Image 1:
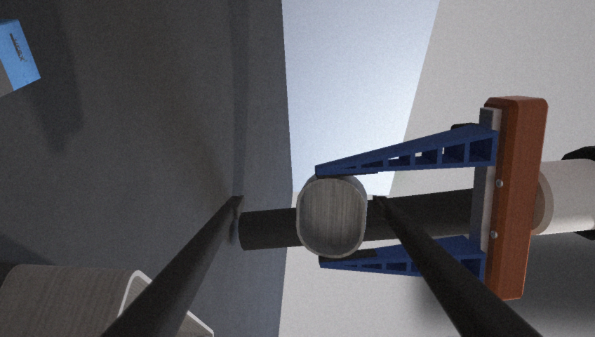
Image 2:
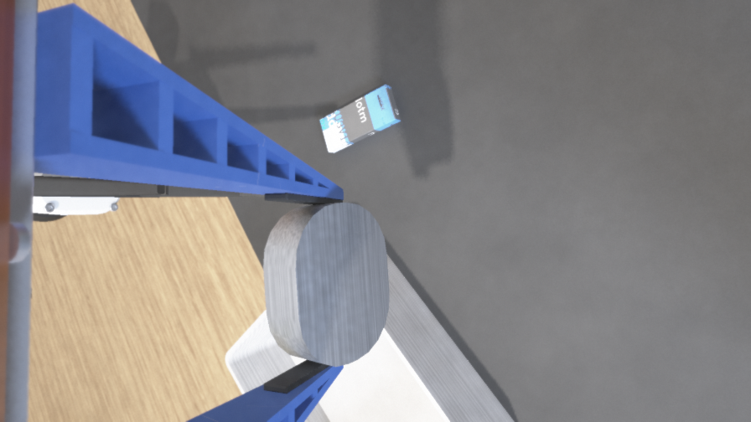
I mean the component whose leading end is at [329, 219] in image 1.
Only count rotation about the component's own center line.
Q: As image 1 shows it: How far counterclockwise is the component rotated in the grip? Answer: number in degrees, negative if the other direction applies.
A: -4
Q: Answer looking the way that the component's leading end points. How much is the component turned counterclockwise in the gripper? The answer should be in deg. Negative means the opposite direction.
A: +4
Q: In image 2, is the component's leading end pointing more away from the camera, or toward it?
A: away
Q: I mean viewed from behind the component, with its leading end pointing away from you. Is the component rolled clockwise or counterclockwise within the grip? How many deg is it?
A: counterclockwise, 4 degrees
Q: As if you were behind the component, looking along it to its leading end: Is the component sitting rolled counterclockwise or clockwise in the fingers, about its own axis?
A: counterclockwise
